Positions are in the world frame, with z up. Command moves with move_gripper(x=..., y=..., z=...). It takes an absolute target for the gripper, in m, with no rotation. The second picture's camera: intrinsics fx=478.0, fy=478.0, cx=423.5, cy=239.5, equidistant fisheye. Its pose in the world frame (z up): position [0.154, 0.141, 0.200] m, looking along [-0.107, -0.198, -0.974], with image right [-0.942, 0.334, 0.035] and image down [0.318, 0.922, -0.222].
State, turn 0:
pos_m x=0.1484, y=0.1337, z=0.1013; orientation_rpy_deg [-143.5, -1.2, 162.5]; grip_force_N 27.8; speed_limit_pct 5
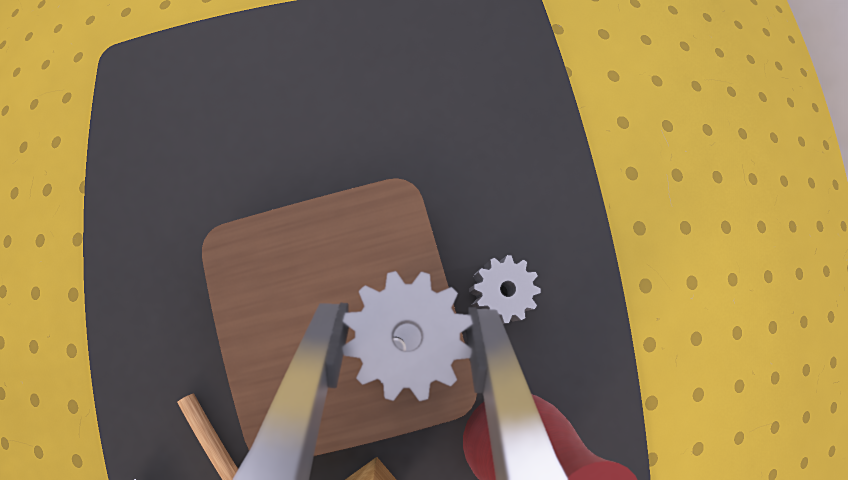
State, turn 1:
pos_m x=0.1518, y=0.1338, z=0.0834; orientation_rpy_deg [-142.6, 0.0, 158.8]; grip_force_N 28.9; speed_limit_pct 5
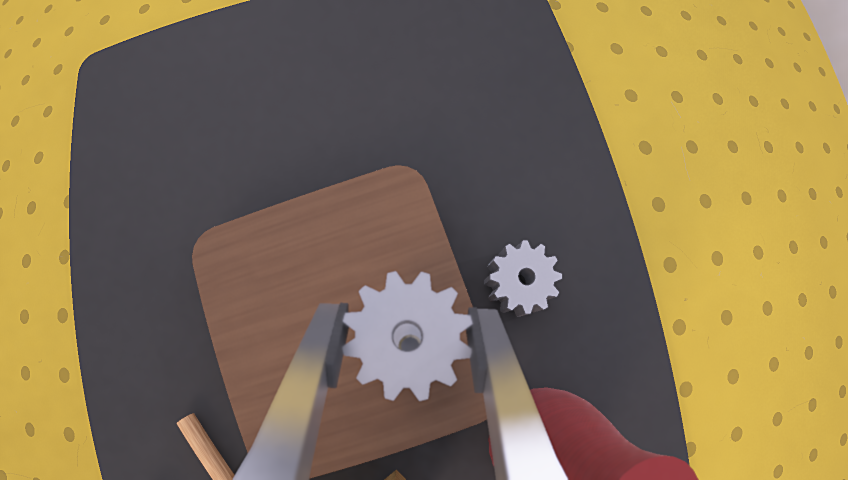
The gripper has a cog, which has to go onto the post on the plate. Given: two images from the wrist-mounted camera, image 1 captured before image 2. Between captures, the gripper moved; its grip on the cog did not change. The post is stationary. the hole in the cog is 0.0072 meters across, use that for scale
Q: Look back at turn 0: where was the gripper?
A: x=0.1484, y=0.1337, z=0.1013
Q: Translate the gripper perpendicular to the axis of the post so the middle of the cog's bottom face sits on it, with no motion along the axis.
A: move_gripper(x=0.1518, y=0.1362, z=0.0834)
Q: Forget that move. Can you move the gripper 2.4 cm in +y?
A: move_gripper(x=0.1518, y=0.1578, z=0.0834)
